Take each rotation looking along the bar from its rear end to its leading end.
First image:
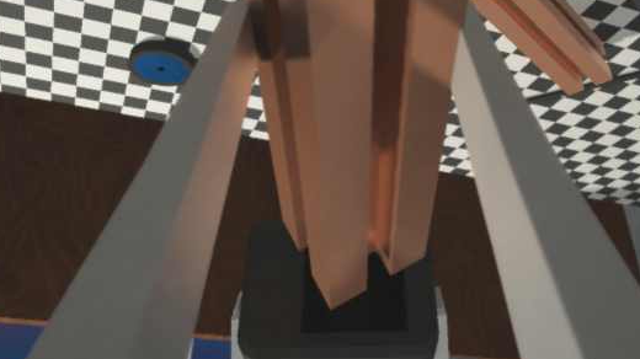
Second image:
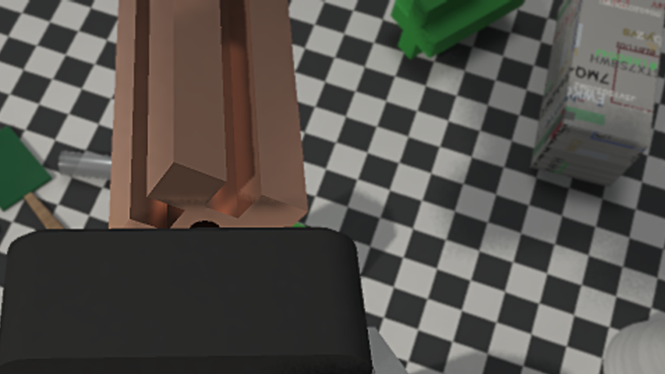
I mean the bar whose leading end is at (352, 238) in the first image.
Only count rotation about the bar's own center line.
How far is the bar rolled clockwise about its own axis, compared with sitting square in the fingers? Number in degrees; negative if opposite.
-29
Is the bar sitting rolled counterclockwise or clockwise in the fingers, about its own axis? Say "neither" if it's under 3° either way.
counterclockwise
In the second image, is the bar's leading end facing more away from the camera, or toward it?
toward
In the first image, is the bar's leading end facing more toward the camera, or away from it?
away
